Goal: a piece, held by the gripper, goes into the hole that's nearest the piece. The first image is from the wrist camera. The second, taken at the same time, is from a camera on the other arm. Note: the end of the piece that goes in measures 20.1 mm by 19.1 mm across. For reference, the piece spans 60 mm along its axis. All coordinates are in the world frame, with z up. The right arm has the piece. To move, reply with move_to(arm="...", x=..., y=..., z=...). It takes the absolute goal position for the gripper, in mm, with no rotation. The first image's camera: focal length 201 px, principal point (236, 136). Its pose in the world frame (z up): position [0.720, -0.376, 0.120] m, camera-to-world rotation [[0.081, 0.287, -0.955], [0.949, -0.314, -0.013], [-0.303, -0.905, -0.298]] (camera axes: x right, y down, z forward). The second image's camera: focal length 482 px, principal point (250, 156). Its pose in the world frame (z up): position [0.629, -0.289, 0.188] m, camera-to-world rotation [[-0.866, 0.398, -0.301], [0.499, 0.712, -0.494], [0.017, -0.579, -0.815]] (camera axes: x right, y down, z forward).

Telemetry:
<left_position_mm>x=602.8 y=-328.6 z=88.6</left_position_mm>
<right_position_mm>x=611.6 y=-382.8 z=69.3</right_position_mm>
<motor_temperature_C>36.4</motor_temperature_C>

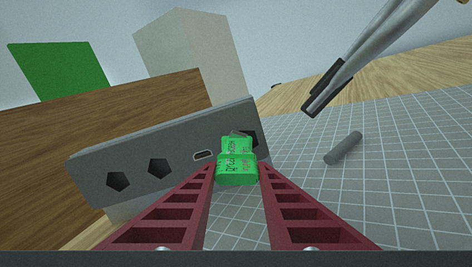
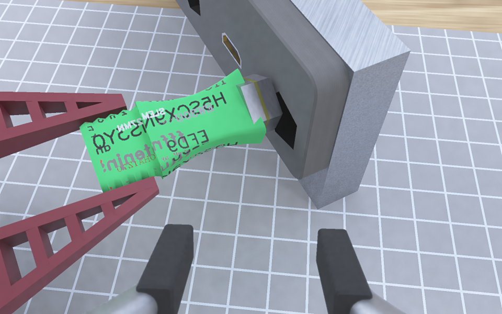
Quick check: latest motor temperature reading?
36.4 C

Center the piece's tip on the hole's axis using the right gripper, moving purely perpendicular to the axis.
move_to(arm="right", x=612.0, y=-375.3, z=66.8)
